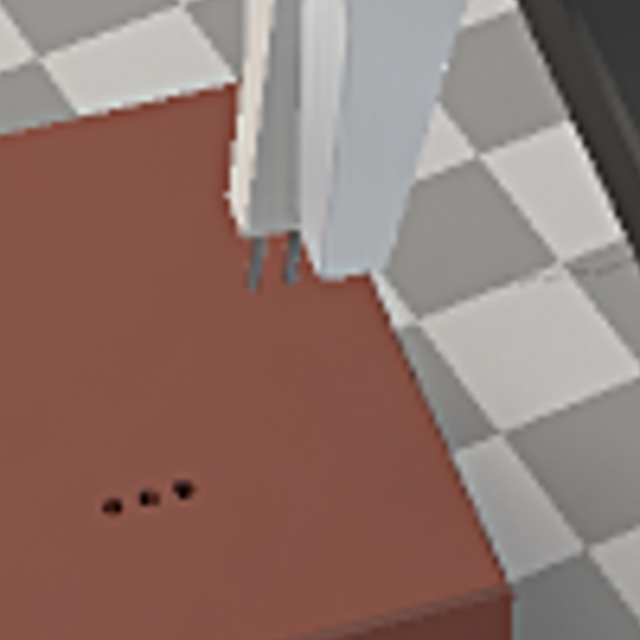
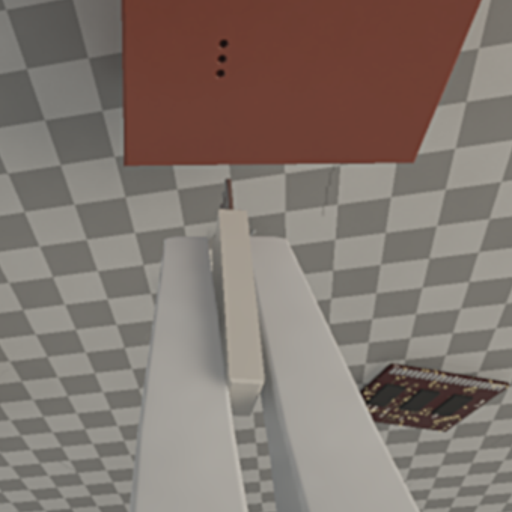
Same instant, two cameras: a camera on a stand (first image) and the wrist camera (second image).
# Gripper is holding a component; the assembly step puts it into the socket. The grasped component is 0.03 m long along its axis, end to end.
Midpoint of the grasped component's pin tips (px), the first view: (289, 278)
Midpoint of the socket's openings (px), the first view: (148, 497)
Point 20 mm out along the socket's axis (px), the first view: (141, 300)
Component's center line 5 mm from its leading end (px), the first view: (296, 228)
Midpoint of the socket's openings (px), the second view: (221, 59)
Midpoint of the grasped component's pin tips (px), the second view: (225, 193)
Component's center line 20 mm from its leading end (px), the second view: (234, 315)
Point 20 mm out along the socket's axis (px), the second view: (240, 137)
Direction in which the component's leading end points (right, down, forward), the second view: [0.05, -0.74, 0.67]
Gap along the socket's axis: 19.7 mm
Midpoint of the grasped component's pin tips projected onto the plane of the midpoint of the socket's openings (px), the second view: (210, 113)
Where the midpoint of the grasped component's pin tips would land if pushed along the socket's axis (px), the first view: (289, 473)
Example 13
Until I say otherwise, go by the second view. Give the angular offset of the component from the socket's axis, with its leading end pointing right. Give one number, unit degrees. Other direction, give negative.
+5
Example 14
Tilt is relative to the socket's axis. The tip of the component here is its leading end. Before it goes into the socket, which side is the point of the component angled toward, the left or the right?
It's angled toward the right.
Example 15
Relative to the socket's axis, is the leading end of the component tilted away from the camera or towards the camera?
Towards
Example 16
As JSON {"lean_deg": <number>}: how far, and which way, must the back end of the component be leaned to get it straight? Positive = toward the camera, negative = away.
{"lean_deg": 3}
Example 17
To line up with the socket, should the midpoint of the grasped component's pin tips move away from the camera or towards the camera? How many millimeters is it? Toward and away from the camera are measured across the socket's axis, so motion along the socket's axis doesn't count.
9.3 mm towards
